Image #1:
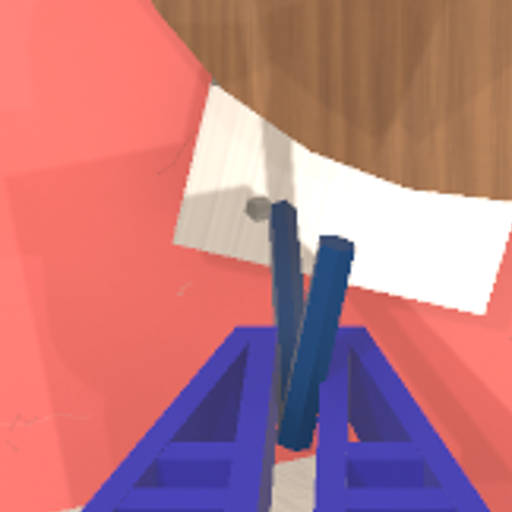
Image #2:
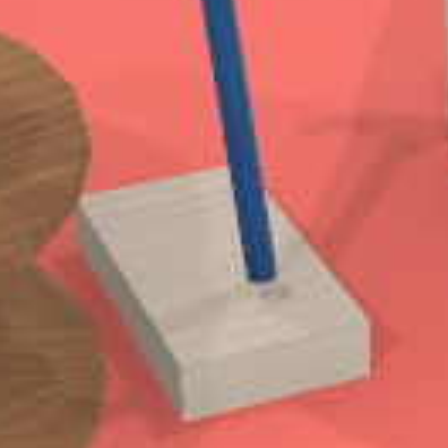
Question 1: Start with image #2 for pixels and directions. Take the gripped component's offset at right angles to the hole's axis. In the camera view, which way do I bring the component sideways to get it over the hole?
To the right

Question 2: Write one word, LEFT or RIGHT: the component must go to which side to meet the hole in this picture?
RIGHT

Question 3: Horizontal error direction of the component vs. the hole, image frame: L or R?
L

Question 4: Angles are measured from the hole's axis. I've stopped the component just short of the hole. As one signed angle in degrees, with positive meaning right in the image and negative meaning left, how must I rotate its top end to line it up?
6°

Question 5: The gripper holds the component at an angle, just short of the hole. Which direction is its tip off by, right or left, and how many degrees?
Right, 6 degrees

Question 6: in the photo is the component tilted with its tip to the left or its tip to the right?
right

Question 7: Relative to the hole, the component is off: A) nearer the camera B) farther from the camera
B

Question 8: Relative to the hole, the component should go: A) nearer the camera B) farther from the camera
A
